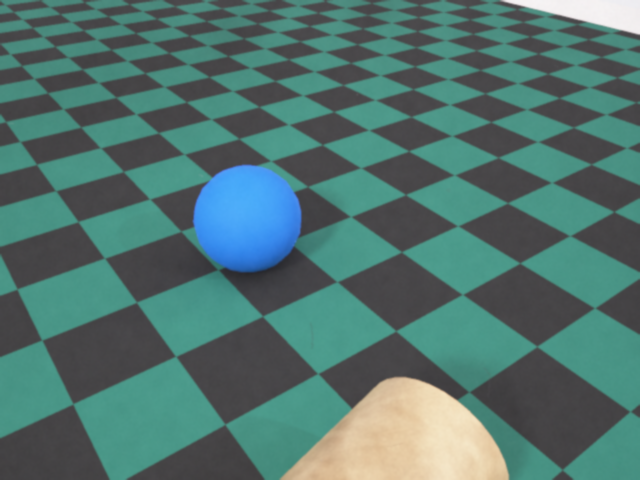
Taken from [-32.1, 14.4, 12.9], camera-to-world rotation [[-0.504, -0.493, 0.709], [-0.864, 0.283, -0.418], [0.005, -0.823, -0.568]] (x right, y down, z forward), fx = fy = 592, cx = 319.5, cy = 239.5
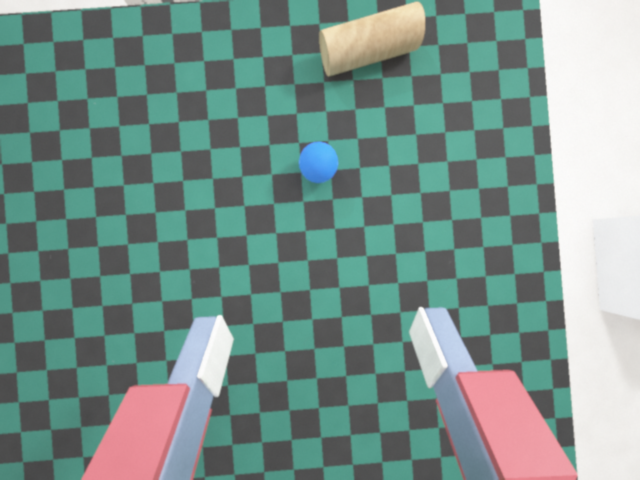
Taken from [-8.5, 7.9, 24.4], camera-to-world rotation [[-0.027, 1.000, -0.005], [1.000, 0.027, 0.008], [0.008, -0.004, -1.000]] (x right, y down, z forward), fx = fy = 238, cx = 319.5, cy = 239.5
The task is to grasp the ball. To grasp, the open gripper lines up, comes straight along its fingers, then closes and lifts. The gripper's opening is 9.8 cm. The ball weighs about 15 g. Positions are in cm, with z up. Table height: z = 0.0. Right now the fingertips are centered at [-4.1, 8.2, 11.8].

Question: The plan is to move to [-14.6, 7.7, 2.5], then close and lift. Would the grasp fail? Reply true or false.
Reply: true

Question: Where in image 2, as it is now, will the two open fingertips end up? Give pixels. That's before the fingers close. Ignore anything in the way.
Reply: [264, 176] and [370, 172]

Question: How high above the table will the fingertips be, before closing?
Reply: 2.5 cm

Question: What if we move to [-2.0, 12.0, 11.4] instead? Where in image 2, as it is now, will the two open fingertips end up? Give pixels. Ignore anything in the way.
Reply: [300, 364] and [478, 357]

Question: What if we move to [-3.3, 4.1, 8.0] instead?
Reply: [189, 316] and [331, 311]

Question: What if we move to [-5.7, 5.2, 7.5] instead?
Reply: [210, 282] and [348, 277]
